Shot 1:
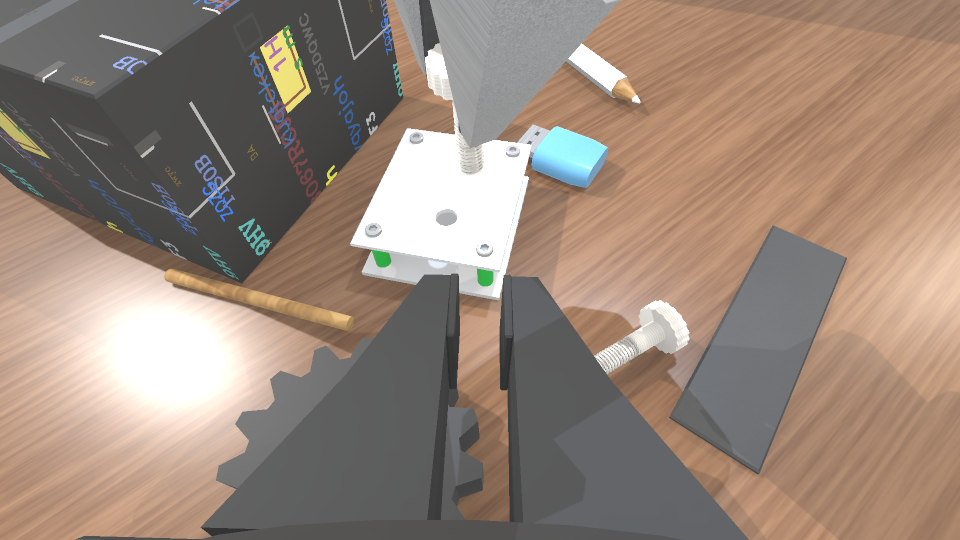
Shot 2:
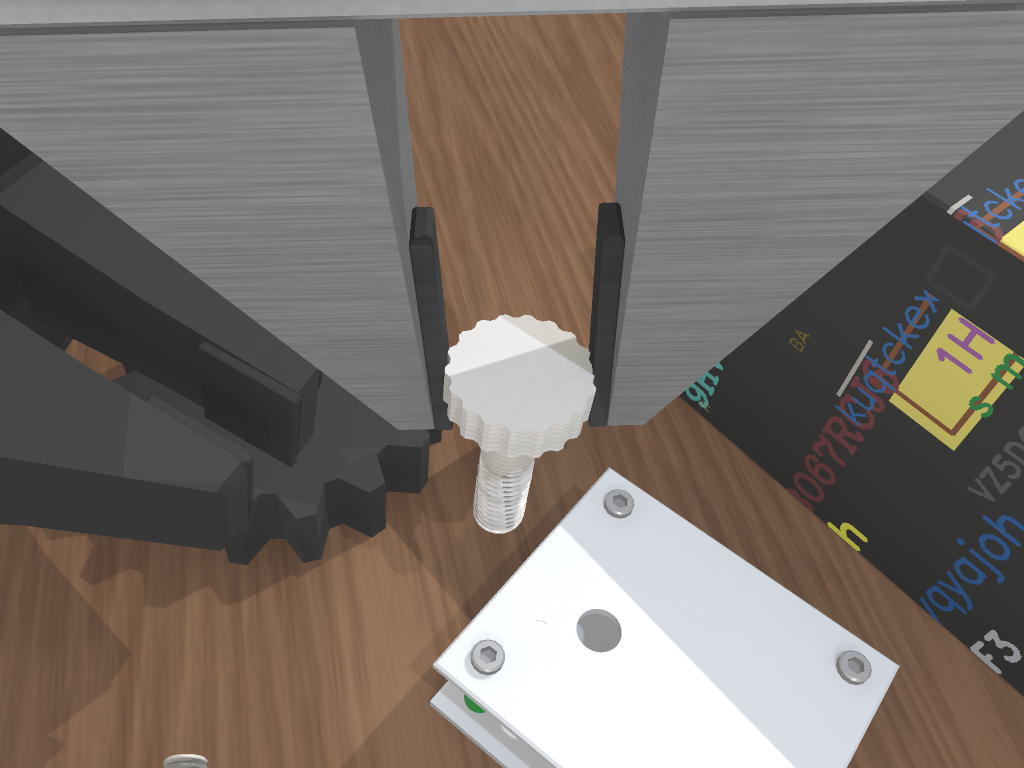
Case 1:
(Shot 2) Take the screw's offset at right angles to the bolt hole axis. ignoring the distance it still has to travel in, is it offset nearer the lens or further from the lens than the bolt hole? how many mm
nearer the lens, 6.5 mm

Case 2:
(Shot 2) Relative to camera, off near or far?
Near

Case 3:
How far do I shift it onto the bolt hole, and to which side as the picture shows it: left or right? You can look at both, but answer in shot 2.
16.8 mm to the right

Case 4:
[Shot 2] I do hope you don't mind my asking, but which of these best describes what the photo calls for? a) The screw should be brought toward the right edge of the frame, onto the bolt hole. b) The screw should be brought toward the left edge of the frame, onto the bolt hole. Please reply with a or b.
a
